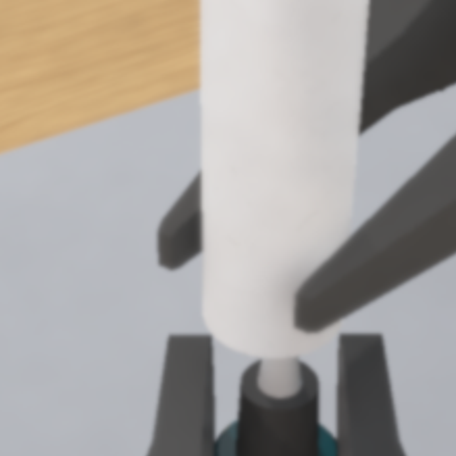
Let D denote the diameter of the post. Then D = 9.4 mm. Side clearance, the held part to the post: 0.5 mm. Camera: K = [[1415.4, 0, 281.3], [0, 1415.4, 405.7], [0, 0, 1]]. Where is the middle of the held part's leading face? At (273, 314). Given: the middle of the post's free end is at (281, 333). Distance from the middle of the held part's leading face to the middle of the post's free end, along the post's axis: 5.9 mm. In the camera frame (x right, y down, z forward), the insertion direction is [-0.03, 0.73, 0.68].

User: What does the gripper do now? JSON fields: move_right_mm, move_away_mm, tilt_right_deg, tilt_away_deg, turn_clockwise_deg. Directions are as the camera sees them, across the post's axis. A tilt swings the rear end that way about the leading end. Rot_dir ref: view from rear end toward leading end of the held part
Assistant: {"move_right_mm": 0.9, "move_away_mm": 4.1, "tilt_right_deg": 0, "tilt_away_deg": 0, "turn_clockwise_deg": 0}
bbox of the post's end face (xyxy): [268, 324, 295, 342]
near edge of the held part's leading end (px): (271, 360)
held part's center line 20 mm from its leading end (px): (279, 140)
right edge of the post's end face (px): (295, 334)
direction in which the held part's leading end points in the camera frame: [-0.03, 0.73, 0.68]
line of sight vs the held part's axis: 50°
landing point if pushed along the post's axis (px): (271, 359)
